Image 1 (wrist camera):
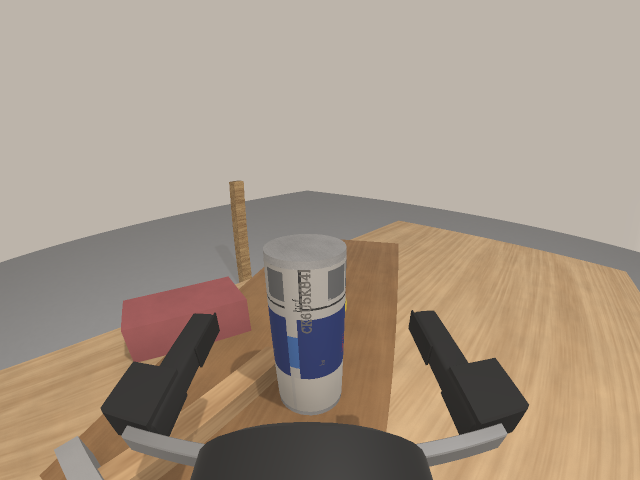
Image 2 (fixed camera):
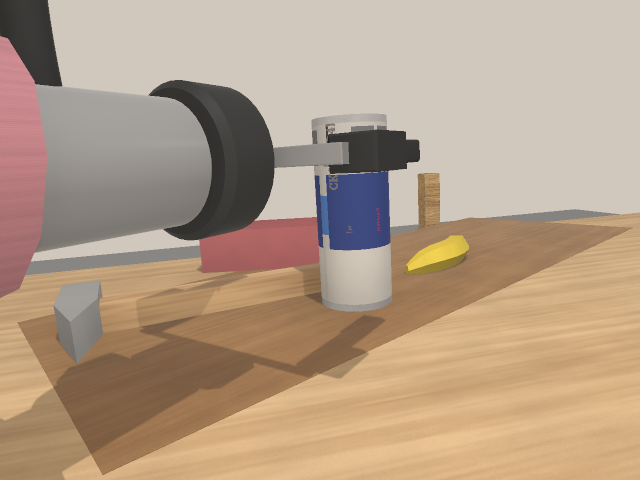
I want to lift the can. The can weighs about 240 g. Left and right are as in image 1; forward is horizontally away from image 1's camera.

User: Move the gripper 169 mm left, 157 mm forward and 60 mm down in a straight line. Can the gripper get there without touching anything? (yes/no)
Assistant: no
